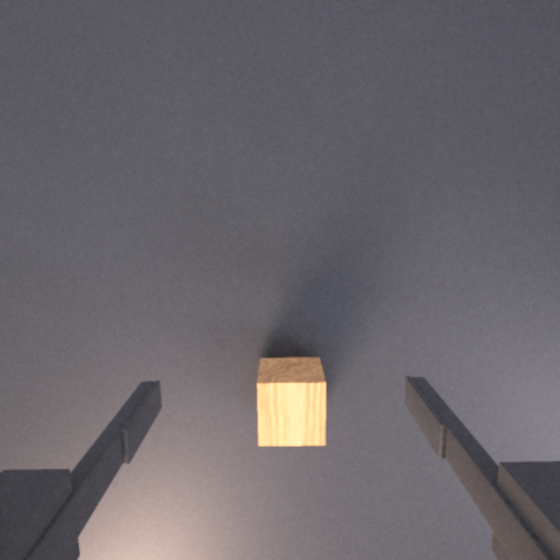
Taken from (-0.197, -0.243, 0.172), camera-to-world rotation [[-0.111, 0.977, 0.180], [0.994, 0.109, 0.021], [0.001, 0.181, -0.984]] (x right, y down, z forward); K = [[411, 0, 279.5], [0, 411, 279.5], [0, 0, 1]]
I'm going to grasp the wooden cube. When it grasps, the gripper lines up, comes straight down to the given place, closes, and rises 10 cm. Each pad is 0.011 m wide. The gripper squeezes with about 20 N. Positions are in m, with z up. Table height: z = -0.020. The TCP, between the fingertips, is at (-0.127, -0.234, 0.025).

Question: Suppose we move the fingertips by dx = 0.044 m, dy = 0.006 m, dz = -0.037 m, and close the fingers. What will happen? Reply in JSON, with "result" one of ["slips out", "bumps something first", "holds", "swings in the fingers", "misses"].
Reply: {"result": "misses"}

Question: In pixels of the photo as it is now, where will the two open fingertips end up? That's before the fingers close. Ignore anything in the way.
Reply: (188, 444) and (378, 441)

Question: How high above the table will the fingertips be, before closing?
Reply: 0.009 m

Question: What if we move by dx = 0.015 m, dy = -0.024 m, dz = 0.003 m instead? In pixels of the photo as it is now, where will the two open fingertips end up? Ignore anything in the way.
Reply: (94, 427) and (339, 423)

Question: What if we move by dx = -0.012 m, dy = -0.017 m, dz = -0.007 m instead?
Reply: (125, 353) and (361, 349)
